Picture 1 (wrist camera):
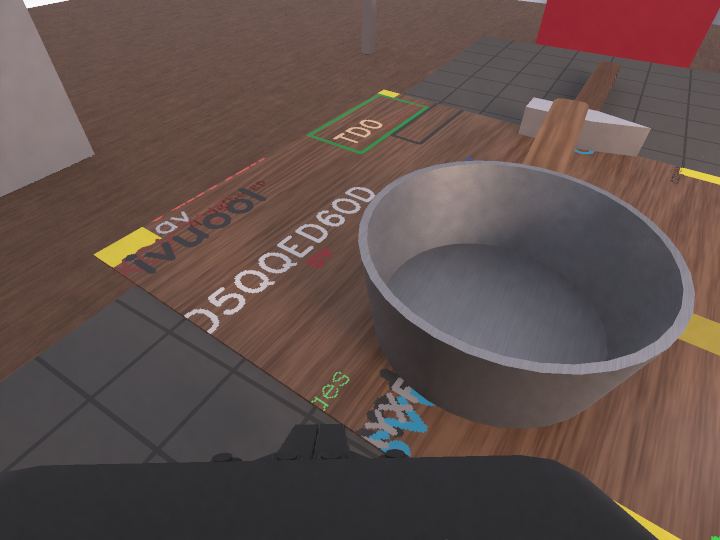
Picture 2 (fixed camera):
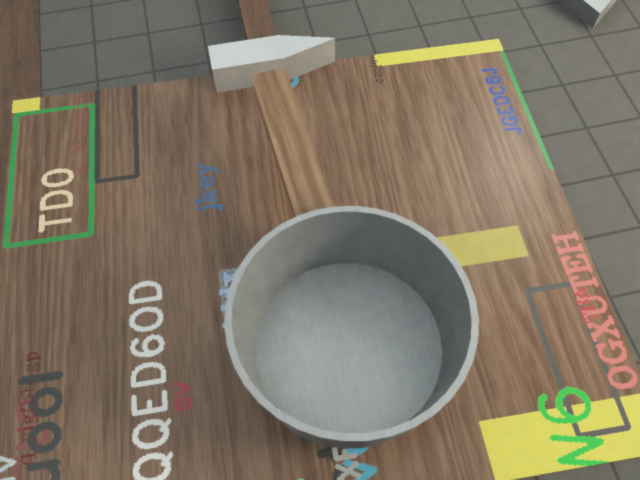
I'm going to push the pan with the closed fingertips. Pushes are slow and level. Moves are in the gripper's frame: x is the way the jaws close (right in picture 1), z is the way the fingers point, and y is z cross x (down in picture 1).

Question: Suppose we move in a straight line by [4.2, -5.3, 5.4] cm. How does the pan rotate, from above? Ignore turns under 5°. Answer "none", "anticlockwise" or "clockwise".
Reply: clockwise
